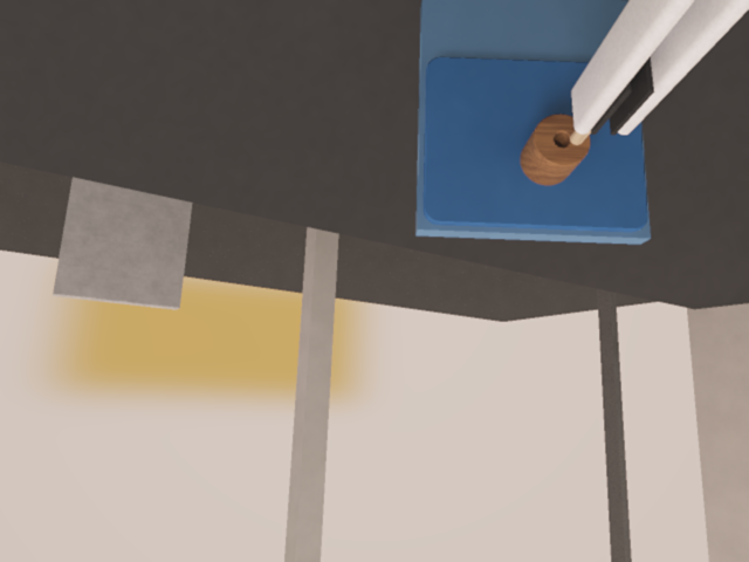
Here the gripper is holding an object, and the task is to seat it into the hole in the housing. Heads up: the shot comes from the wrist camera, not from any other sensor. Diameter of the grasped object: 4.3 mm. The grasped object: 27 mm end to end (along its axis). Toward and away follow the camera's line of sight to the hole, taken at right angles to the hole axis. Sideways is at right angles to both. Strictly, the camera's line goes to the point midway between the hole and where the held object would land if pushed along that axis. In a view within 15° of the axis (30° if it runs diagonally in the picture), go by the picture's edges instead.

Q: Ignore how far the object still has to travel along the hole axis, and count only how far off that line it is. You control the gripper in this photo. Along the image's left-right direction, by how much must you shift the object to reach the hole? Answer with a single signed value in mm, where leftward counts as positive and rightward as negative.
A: +4 mm
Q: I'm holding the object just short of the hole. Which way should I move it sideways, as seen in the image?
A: Left.
